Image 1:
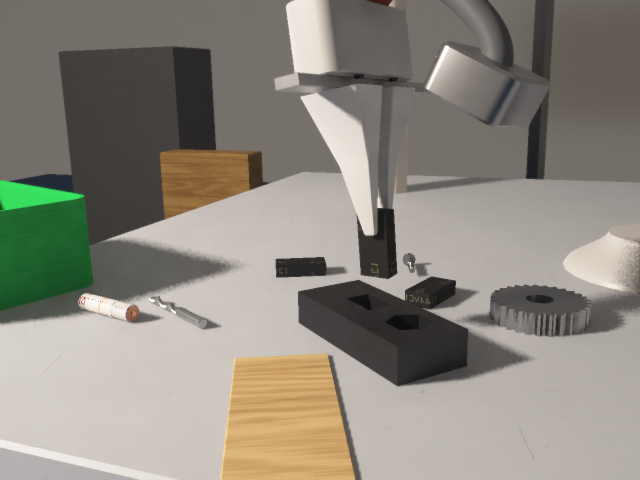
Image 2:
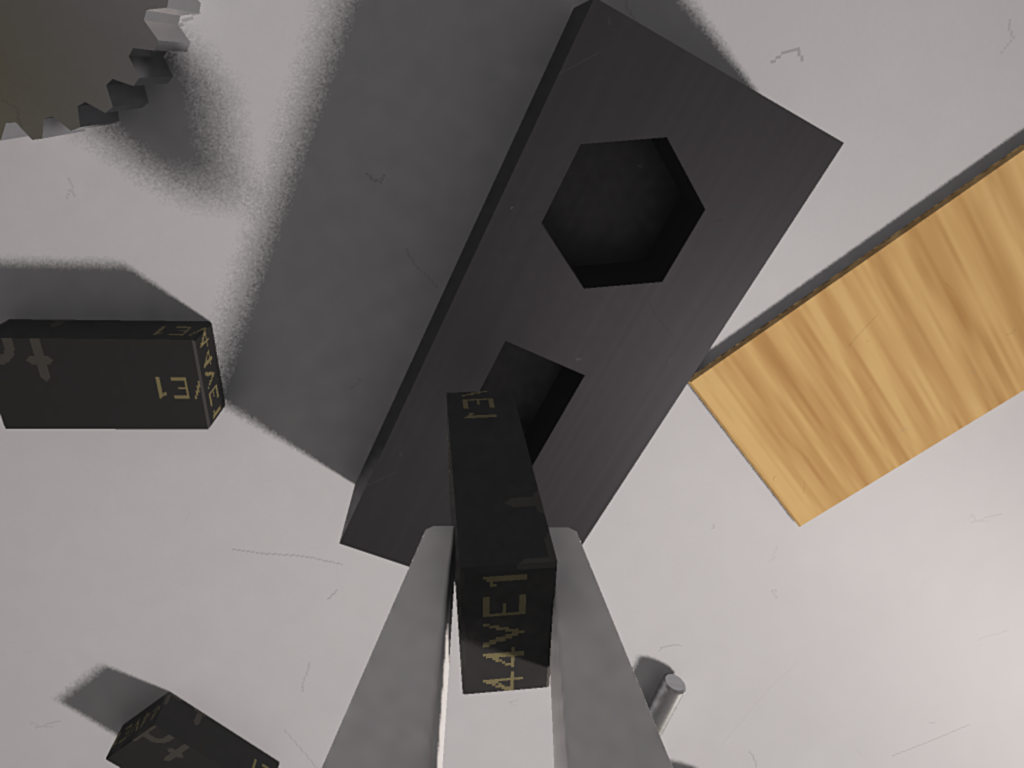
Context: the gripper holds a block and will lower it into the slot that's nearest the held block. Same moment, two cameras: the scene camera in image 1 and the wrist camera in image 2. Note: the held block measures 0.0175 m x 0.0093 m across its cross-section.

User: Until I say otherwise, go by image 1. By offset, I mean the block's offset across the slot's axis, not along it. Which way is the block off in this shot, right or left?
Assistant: It's off to the right.
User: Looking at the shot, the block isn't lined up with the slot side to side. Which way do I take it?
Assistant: Left
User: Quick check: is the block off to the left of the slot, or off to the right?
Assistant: It's off to the right.
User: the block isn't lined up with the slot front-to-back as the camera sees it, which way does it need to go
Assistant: forward, toward the camera
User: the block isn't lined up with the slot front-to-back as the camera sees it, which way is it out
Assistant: back, away from the camera
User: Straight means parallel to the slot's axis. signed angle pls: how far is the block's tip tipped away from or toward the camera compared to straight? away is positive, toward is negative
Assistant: +2°
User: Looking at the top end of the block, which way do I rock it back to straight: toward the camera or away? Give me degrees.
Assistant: Away from the camera, 2°
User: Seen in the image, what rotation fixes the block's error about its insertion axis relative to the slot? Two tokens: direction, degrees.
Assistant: clockwise 25
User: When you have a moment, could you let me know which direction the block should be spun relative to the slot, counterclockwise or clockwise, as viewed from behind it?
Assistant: Clockwise
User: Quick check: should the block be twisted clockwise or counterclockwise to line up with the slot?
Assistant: clockwise
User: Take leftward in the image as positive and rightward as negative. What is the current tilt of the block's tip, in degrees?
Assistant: -3°
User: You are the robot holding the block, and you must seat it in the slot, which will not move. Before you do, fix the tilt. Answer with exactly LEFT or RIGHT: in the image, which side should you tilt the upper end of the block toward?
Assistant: RIGHT
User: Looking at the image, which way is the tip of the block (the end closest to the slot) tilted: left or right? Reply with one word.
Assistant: right
